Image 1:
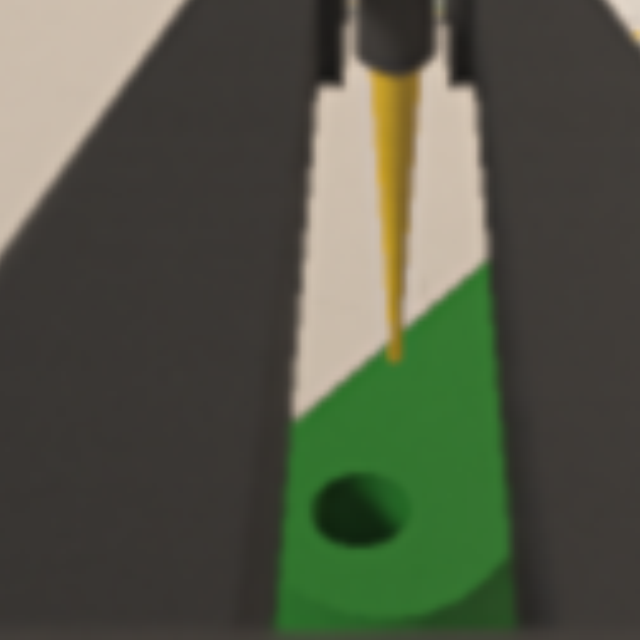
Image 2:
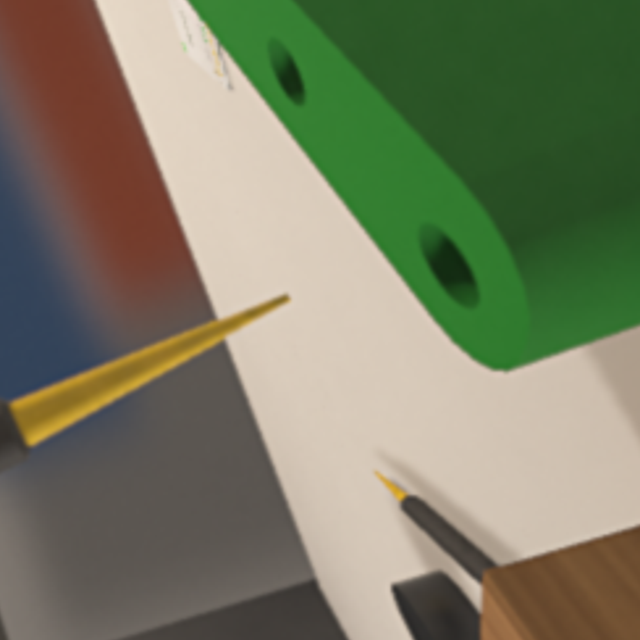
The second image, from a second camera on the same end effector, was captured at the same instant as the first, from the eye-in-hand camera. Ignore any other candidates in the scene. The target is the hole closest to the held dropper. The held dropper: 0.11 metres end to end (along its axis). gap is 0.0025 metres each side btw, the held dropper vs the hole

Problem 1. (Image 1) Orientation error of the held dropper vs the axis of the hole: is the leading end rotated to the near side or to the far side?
far side
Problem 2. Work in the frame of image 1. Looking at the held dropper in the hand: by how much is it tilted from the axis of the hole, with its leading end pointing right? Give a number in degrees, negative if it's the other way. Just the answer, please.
0.0
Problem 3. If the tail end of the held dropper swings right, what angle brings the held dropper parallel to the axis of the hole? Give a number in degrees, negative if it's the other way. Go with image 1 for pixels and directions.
0.0
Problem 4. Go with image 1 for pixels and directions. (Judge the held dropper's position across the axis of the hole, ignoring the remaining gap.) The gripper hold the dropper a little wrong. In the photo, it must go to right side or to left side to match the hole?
Left side
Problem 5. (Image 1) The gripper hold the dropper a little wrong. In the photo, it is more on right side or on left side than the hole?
Right side
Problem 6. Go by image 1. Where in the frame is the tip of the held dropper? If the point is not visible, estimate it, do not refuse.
(395, 357)
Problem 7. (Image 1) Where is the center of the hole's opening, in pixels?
(360, 509)
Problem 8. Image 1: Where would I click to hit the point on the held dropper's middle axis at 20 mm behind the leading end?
(395, 180)
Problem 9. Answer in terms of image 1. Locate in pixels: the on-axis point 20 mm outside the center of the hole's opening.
(360, 317)
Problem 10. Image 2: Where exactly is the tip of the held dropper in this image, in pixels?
(288, 297)
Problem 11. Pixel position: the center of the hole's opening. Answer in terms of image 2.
(447, 265)
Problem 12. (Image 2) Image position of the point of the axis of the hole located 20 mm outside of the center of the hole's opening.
(261, 337)
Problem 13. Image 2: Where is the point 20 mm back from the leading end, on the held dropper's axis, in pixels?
(122, 375)
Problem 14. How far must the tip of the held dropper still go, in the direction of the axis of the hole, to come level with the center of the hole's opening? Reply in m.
0.0158 m
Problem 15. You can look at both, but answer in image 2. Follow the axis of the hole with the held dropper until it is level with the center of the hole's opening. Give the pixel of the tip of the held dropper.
(437, 237)
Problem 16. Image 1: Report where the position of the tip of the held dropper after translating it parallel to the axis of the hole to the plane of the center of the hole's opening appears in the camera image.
(395, 509)
